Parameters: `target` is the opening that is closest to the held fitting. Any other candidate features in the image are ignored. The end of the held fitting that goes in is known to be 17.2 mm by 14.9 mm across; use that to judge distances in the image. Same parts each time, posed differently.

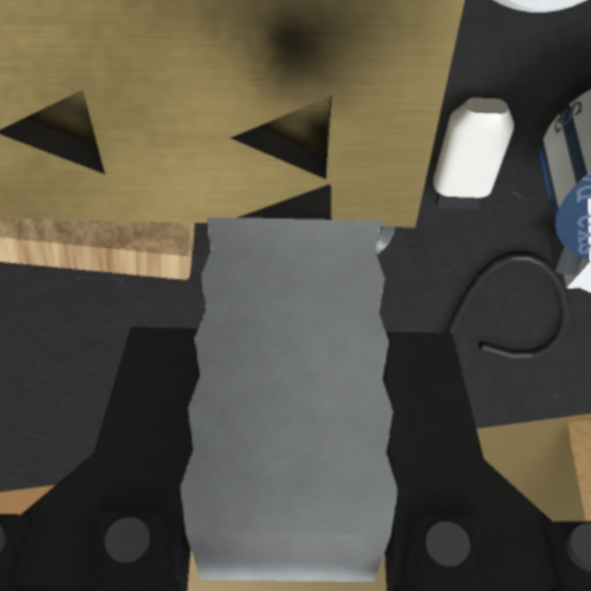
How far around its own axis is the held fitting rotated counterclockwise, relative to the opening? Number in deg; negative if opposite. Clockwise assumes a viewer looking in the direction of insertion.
0

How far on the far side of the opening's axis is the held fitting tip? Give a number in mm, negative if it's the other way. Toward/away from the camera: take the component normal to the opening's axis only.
0.0
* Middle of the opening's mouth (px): [295, 139]

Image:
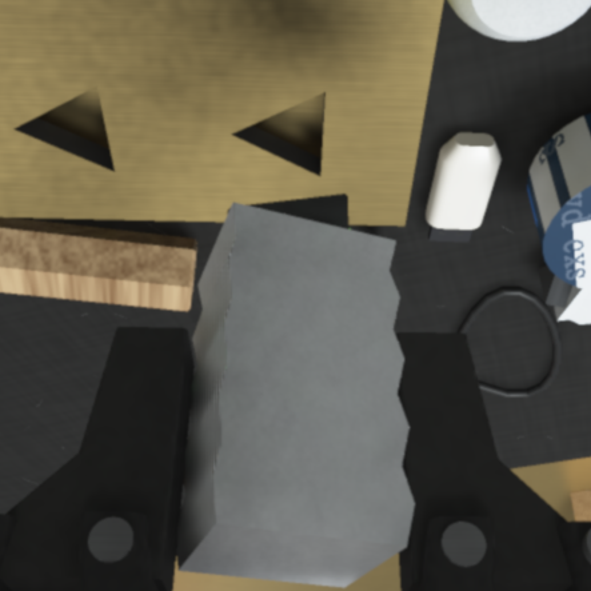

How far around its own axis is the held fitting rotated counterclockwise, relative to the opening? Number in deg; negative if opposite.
-18

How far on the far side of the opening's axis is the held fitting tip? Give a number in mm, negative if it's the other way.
-4.6
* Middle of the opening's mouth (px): [292, 135]

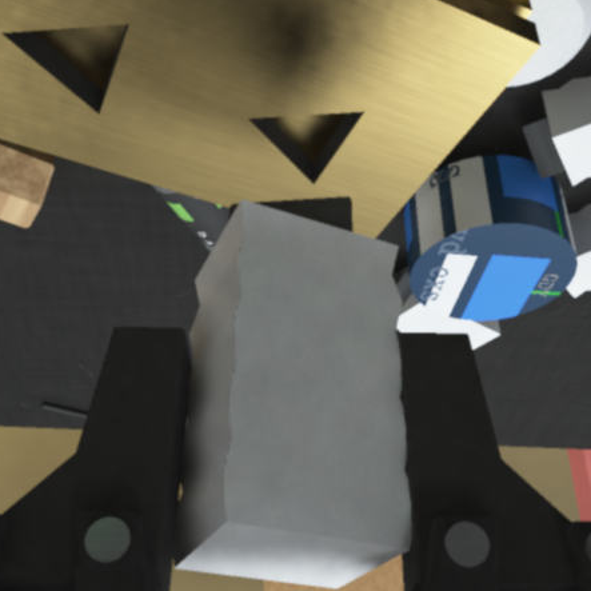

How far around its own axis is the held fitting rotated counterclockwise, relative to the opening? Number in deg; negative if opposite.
1

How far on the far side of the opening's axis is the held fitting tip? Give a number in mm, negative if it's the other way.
-1.2
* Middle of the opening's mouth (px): [308, 139]

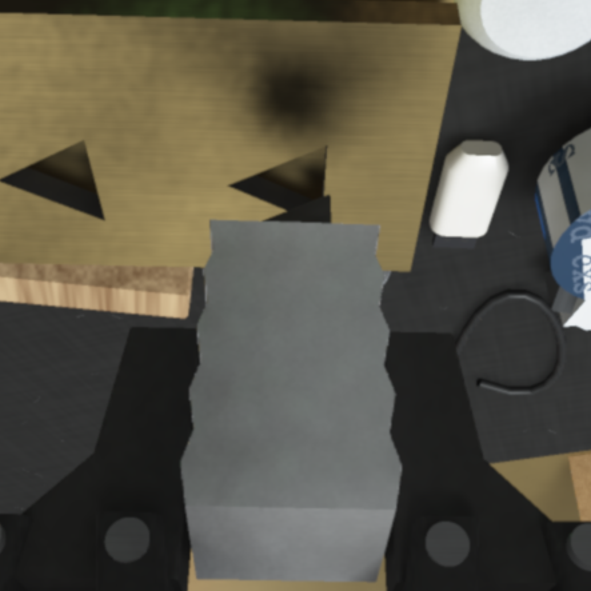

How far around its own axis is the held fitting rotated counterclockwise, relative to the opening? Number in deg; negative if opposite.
-1

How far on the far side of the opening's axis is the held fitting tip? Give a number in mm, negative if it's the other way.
-2.6
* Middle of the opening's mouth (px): [292, 187]

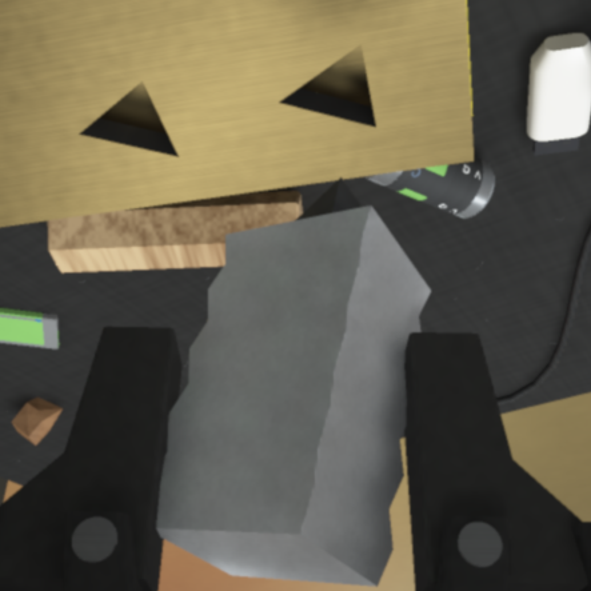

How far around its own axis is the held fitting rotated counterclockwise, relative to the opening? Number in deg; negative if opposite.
18

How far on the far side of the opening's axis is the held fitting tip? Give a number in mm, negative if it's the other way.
-2.9
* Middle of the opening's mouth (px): [338, 93]

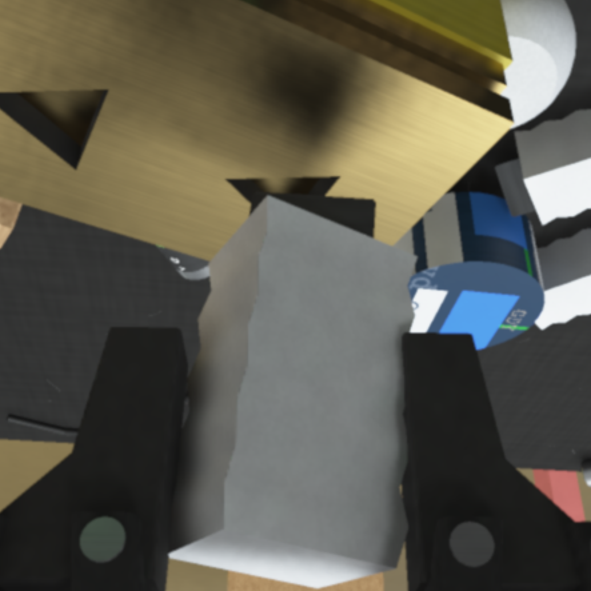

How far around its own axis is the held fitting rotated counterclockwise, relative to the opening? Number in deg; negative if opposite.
-1

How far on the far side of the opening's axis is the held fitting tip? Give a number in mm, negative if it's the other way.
-9.1
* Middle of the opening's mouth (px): [284, 200]
